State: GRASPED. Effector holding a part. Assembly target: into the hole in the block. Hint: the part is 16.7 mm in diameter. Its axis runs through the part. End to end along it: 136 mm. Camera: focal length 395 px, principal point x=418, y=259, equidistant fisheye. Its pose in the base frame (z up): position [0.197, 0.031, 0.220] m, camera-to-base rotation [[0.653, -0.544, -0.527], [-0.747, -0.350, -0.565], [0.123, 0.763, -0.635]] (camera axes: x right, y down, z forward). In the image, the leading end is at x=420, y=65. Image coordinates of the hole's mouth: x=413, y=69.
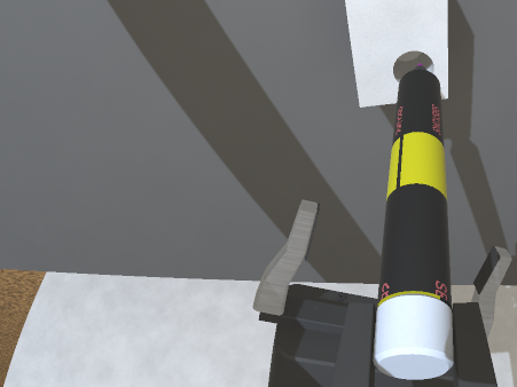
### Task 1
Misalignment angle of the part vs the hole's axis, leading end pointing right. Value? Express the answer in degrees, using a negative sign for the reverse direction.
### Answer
+8
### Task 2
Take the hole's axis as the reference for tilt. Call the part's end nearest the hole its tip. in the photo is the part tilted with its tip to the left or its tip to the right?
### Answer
right
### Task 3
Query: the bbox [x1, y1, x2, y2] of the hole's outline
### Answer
[393, 50, 434, 87]
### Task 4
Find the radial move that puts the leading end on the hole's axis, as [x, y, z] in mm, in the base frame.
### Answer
[-3.5, 0.7, 0.0]
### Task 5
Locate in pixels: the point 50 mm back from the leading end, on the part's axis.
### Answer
x=418, y=125
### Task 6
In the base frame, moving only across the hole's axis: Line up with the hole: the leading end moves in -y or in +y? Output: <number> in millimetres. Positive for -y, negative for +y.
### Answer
-0.7
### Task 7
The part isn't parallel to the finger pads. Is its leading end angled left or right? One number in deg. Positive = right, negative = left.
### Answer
+1
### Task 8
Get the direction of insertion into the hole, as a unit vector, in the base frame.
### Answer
[0.00, 0.00, -1.00]
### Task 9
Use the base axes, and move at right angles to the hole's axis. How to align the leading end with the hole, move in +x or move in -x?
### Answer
-x
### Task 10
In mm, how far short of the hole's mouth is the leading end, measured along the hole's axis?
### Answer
0.3 mm
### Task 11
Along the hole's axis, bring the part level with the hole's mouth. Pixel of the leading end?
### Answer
x=420, y=65
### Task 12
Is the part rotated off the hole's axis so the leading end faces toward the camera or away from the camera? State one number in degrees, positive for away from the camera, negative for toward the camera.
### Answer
-1
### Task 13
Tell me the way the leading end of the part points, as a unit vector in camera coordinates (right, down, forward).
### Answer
[0.01, -0.80, 0.60]
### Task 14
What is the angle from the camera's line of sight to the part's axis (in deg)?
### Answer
25 deg
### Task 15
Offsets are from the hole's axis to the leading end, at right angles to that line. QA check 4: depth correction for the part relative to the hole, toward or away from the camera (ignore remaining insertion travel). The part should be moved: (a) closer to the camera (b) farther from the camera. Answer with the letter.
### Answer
b
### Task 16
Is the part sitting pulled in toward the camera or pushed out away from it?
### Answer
Pulled in toward the camera, 1.3 mm.
